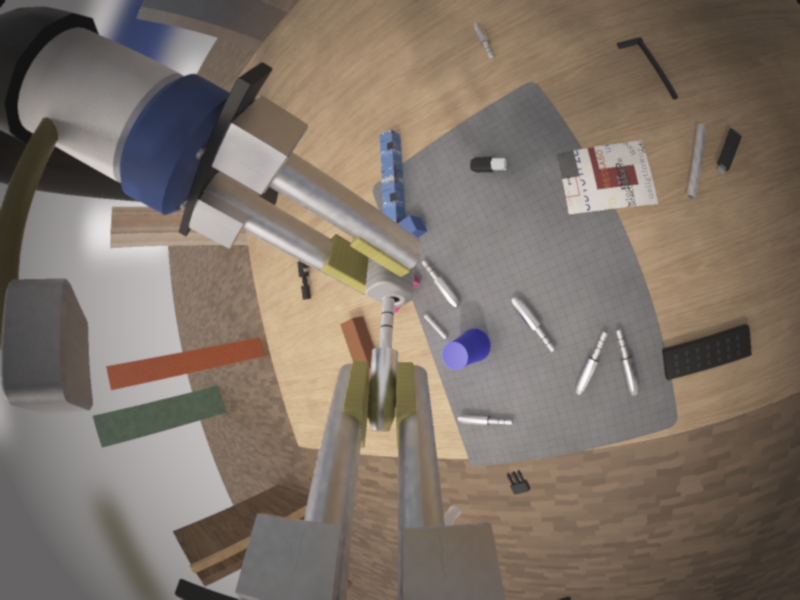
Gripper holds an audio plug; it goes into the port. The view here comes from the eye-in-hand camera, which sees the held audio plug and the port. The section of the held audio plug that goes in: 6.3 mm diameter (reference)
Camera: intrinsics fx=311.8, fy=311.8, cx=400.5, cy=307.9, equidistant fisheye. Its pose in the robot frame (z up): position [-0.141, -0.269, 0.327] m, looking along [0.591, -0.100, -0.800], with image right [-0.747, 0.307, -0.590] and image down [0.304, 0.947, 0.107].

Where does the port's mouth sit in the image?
(393, 299)
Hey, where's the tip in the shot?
(388, 299)
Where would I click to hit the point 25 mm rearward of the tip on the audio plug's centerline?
(385, 342)
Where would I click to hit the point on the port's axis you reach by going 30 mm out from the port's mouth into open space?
(391, 351)
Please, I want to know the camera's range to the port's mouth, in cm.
17.0 cm
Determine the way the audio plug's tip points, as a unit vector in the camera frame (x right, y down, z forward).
[0.04, -0.88, 0.47]
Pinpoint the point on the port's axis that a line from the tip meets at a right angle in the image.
(393, 301)
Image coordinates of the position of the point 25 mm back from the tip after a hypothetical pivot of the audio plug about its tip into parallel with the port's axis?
(386, 342)
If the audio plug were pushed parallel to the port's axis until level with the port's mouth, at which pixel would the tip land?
(388, 297)
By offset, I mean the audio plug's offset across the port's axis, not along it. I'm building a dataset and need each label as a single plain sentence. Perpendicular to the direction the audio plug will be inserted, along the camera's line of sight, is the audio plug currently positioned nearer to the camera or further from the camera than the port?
It is positioned nearer to the camera.
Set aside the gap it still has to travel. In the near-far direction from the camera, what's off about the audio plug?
It's too near the camera.
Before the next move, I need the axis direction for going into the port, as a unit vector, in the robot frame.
[0.00, -0.87, -0.49]
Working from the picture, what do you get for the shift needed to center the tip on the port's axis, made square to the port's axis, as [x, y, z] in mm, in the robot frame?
[-0.2, 1.7, -3.1]
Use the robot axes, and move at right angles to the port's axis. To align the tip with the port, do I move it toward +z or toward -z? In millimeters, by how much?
3 mm -z
